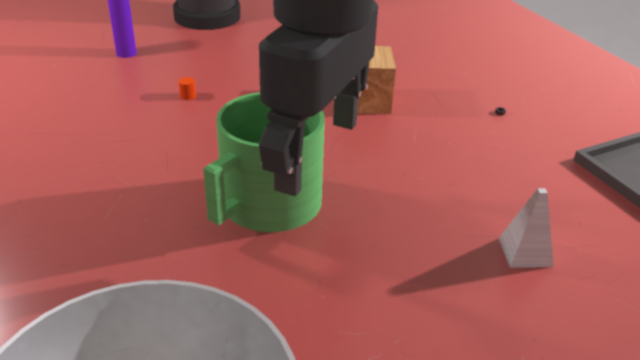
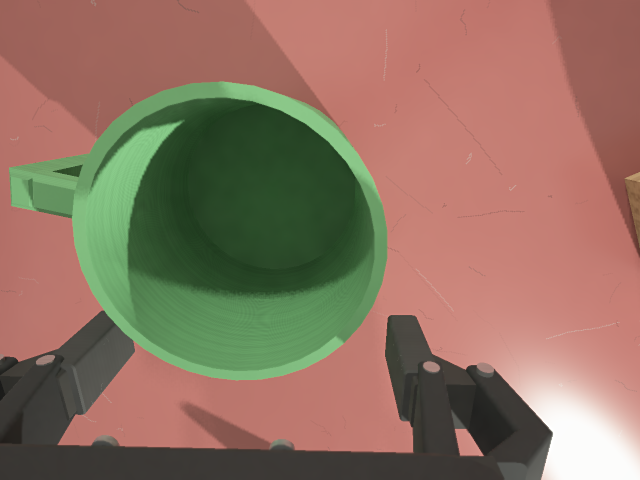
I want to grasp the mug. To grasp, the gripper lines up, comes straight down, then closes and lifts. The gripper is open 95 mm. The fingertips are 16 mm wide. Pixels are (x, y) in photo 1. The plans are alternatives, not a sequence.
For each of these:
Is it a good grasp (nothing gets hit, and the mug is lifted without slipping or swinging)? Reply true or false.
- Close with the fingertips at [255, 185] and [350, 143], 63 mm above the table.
false
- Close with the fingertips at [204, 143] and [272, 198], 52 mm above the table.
true
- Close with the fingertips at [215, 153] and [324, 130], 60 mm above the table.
true
